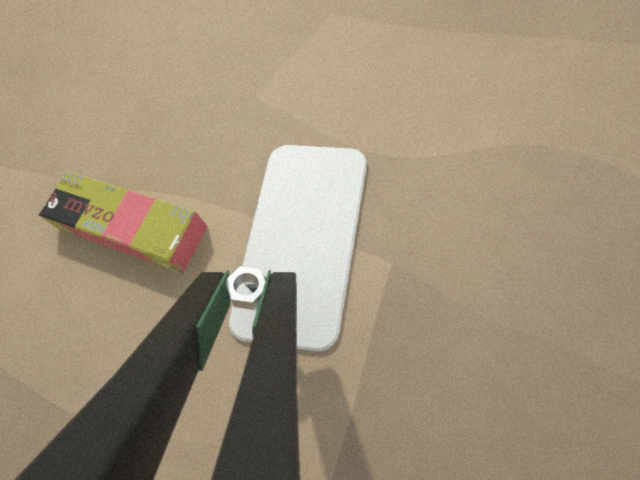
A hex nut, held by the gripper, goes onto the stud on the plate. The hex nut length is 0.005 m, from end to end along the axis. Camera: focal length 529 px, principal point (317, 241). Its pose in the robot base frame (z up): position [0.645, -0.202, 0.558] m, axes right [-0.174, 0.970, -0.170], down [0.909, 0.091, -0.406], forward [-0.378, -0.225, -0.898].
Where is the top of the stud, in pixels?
(252, 276)

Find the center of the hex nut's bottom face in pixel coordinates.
(248, 292)

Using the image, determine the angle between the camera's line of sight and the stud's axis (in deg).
26 degrees

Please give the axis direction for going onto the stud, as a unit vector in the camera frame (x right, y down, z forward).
[0.17, 0.41, 0.90]

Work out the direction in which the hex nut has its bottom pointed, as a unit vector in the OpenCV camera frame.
[0.00, 0.54, 0.84]

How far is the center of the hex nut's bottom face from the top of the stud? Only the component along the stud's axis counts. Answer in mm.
2.2 mm

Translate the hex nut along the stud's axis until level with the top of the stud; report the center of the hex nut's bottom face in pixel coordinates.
(250, 295)

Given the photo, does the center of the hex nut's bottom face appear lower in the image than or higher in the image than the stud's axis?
lower

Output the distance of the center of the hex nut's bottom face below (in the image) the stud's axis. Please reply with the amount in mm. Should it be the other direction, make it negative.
5.3

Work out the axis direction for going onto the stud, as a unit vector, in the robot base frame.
[0.00, 0.00, -1.00]

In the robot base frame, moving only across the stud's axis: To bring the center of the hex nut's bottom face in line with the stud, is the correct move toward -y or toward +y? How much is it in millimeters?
-y, 0.7 mm

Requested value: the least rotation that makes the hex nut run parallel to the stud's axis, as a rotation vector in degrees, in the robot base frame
[8, 10, 0]

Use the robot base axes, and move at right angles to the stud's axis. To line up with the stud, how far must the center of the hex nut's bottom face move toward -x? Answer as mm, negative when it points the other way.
5.3

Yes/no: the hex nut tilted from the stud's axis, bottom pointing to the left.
yes

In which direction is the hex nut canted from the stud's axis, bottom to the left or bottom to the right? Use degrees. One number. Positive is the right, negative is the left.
-10

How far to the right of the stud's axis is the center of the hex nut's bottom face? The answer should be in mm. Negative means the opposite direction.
-0.2

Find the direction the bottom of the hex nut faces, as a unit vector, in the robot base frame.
[0.17, -0.14, -0.98]
